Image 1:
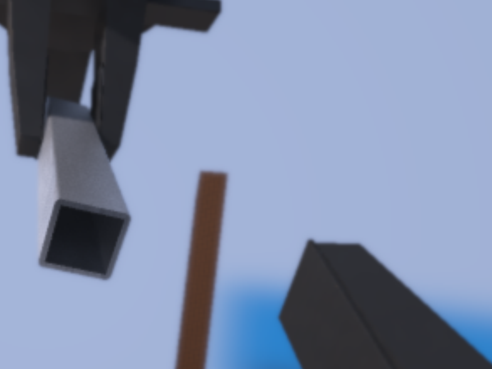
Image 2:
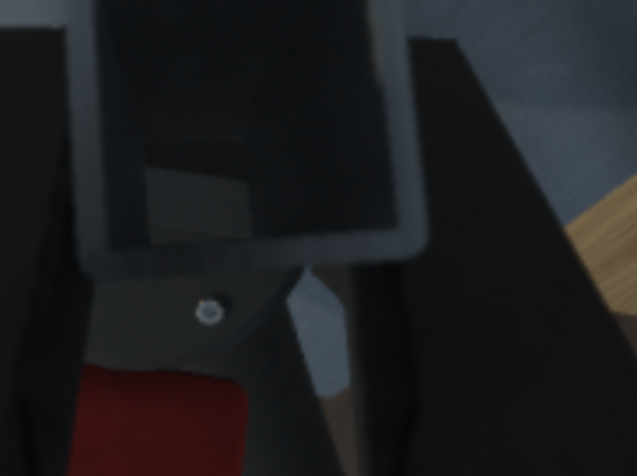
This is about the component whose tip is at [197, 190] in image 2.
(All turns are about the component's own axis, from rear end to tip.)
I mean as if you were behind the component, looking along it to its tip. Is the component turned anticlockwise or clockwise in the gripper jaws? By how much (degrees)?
6° anticlockwise

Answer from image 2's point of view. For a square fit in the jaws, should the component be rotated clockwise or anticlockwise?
clockwise

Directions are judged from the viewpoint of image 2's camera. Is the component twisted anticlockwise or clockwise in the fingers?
anticlockwise

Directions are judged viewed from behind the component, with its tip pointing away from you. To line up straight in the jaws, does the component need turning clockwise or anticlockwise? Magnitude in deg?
6° clockwise
